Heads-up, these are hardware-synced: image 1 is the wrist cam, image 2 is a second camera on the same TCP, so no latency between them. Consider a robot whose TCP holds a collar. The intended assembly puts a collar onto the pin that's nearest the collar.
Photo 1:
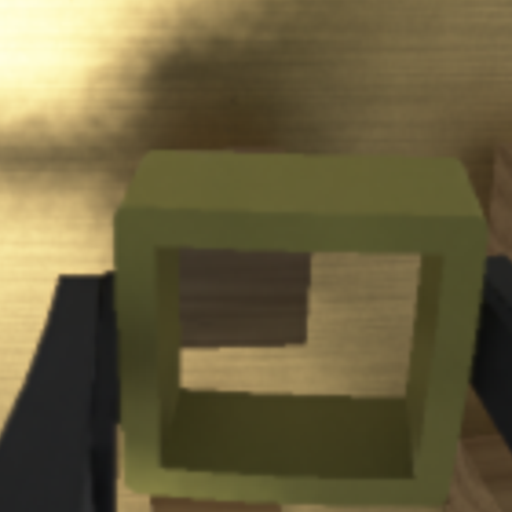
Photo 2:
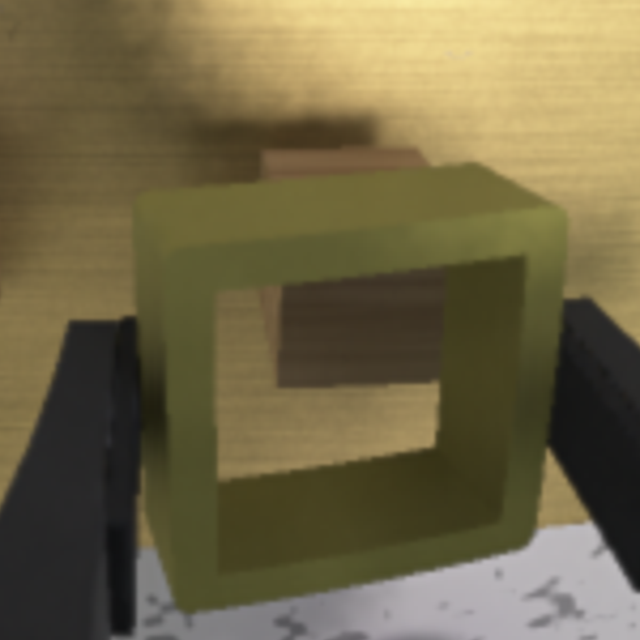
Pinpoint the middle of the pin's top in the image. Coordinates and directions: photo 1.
x=232, y=278
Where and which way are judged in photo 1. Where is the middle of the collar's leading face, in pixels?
x=297, y=297
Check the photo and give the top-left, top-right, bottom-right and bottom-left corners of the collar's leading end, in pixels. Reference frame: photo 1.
x=141, y=148, x=465, y=155, x=433, y=422, x=149, y=411
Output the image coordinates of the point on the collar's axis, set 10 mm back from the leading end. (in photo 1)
x=294, y=352
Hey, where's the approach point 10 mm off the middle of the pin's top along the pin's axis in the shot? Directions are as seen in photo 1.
x=242, y=322
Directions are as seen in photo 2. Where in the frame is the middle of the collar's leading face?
x=316, y=348
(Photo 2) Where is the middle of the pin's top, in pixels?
x=371, y=307
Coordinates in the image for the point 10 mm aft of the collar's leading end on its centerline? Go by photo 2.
x=358, y=402
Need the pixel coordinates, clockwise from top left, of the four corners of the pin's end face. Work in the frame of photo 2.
x=283, y=223, x=469, y=219, x=451, y=381, x=276, y=388
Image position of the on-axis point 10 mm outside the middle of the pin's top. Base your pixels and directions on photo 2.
x=394, y=363
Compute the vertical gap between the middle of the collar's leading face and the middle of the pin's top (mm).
6
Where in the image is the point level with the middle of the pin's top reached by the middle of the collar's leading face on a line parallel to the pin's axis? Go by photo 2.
x=306, y=314
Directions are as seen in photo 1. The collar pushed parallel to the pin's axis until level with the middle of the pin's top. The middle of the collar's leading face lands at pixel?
x=288, y=272
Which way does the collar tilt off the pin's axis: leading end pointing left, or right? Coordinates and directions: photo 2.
left
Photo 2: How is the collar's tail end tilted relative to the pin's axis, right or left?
right
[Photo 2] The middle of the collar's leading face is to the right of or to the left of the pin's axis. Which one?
left
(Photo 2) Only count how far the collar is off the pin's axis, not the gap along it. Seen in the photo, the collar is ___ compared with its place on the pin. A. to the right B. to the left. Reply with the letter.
B
